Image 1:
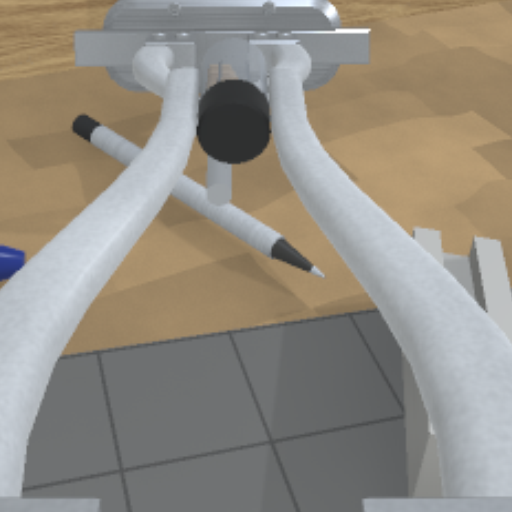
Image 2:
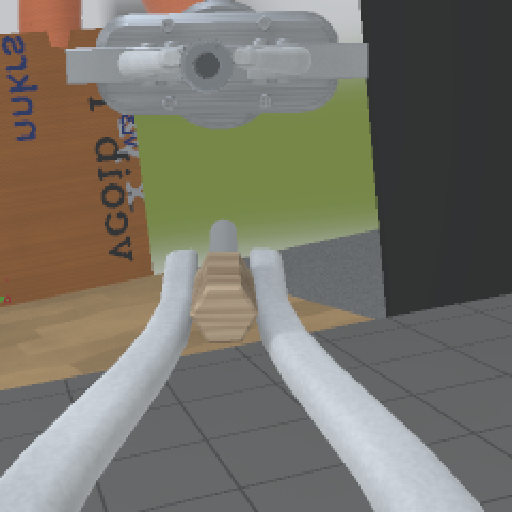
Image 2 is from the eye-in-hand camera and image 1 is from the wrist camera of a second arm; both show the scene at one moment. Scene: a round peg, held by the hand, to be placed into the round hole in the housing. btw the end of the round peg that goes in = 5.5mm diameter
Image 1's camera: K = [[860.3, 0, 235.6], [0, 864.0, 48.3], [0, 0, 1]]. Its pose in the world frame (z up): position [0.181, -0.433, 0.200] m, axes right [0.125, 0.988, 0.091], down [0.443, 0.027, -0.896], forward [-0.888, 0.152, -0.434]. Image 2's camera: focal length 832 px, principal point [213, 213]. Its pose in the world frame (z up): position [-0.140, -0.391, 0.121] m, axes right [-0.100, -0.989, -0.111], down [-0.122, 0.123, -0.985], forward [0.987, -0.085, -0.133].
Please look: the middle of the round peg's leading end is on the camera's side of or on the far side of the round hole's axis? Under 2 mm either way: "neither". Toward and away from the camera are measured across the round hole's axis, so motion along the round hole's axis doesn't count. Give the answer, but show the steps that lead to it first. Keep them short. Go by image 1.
Tip at [219, 194], round hole at [234, 67]
Gap along the axis ≈ 11.2 mm
Pushed straight in, it lands at [218, 226]
Its miss has a component of 159.1 px away from the camera
Scale that way ≈ 4.56 px/mm
Offset = 159.1 / 4.56 = 34.9 mm
=> far side
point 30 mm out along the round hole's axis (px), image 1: [234, 7]
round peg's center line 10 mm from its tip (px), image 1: [219, 169]
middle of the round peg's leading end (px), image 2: [223, 231]
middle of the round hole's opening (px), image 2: [206, 65]
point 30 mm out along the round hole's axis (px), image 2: [201, 63]
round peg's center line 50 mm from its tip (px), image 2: [224, 299]
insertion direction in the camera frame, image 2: [0.02, -0.17, 0.99]
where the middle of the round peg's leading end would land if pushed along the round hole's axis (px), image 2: [224, 222]

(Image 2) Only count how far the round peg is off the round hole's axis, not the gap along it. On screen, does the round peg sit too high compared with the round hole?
No
